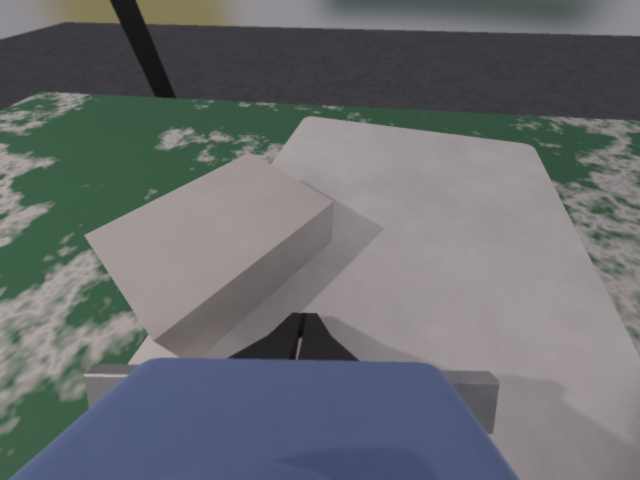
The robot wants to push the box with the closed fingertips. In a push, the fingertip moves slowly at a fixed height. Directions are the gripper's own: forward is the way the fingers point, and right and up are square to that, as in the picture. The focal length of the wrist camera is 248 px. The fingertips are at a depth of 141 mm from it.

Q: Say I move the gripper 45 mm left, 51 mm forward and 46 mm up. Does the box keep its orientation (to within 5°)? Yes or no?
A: No

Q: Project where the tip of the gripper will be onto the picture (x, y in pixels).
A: (250, 227)

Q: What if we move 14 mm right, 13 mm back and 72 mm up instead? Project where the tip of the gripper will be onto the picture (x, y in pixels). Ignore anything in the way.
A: (332, 186)
